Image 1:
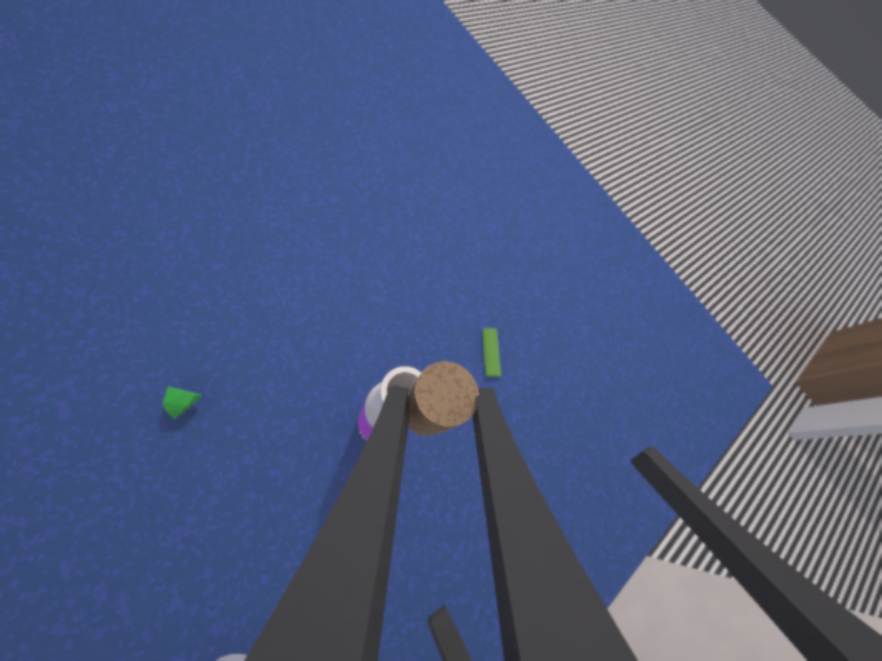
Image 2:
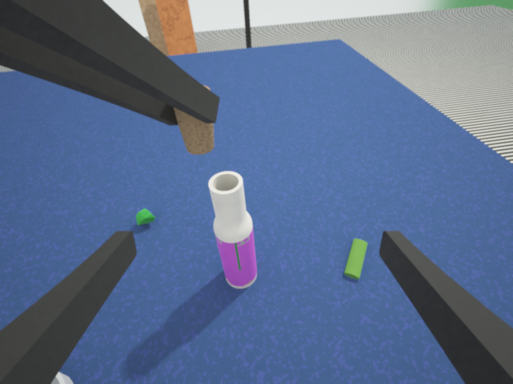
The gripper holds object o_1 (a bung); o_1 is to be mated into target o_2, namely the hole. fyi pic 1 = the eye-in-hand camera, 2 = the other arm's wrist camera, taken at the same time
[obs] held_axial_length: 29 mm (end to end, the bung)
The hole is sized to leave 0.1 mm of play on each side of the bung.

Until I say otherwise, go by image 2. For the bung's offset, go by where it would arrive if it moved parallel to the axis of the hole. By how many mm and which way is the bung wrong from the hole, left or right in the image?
10.1 mm left
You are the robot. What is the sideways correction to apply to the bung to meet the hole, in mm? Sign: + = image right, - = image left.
+10.1 mm
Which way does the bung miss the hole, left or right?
left
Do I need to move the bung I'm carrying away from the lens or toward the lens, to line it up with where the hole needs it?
I need to move it away from the lens.
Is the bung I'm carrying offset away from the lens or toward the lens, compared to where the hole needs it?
It's offset toward the lens.
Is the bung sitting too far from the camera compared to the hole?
No
